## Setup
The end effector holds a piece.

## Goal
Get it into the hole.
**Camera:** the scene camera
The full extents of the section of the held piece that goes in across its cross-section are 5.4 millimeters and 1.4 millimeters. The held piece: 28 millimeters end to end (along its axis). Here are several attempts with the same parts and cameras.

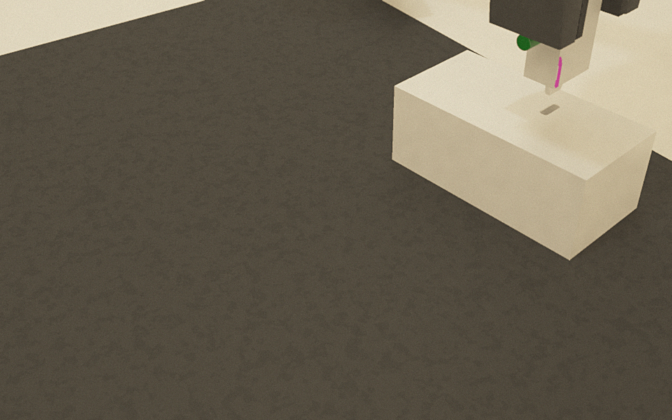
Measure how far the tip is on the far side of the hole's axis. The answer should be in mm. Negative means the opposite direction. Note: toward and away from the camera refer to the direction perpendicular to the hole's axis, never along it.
0.0

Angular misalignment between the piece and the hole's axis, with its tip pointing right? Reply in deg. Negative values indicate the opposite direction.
0

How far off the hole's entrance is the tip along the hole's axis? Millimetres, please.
4.8 mm

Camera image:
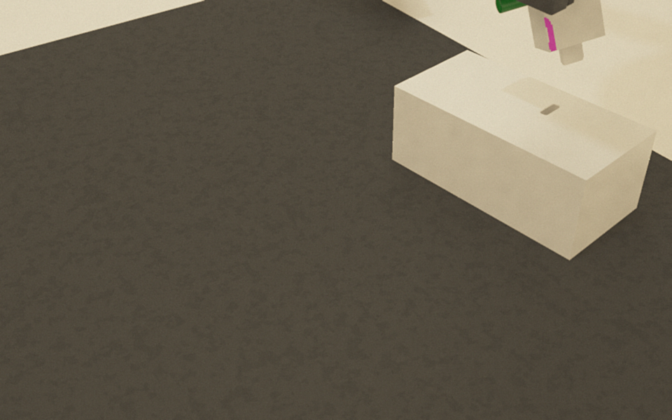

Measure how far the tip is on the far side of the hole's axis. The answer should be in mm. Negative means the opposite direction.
+4.0

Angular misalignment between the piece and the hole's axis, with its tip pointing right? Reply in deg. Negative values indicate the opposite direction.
+18

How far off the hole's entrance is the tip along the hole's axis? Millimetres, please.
10.8 mm

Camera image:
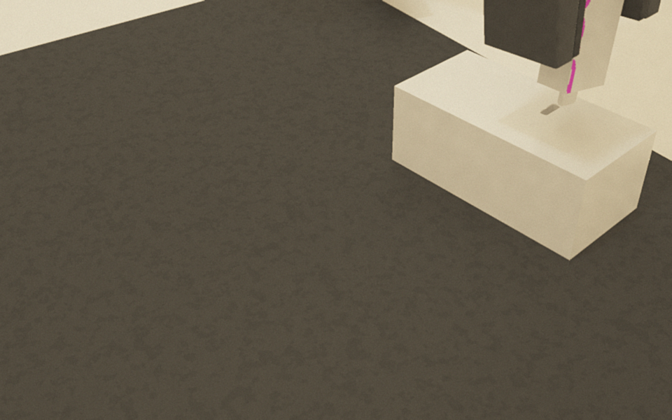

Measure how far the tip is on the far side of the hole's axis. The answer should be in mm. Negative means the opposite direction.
-2.0

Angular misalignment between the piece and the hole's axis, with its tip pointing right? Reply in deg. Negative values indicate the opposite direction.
-2

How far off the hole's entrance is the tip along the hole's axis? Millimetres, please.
3.1 mm

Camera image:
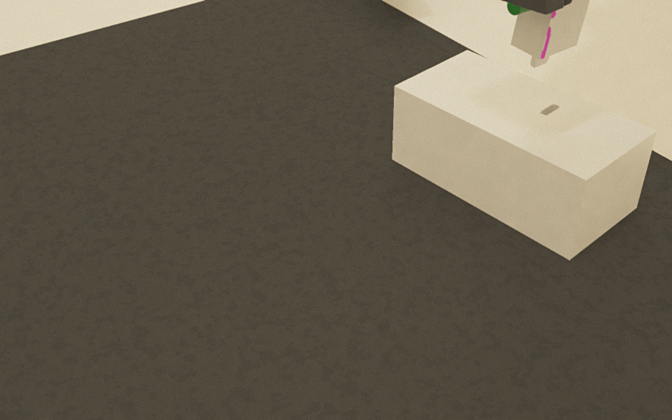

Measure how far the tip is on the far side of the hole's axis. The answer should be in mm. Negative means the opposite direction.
+0.1

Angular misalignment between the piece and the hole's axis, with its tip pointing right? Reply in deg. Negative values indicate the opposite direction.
-6

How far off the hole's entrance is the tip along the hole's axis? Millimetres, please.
11.3 mm

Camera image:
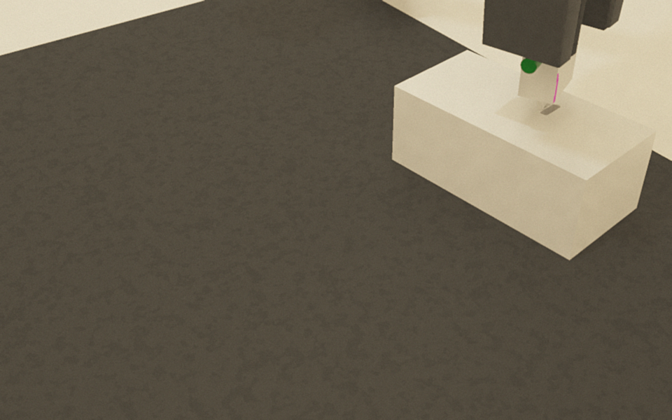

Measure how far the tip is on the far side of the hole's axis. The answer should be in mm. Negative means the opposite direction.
+1.2

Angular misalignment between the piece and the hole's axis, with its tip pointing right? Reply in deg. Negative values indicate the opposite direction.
+1

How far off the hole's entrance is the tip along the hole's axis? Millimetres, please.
0.2 mm

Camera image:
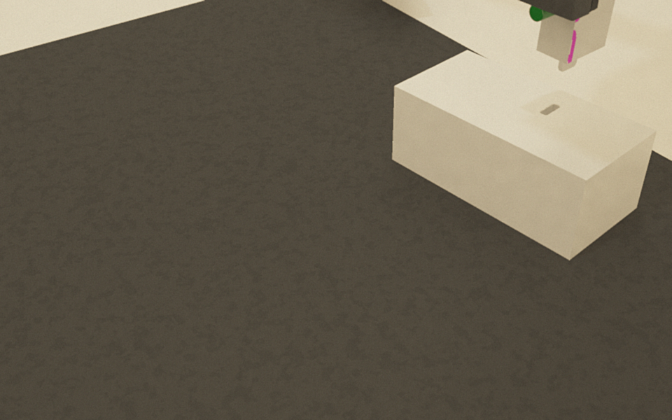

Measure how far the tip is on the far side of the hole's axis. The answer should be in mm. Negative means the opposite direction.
-1.0

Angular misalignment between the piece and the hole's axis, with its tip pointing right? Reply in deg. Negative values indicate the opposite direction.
-1

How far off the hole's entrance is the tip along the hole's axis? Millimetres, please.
11.8 mm
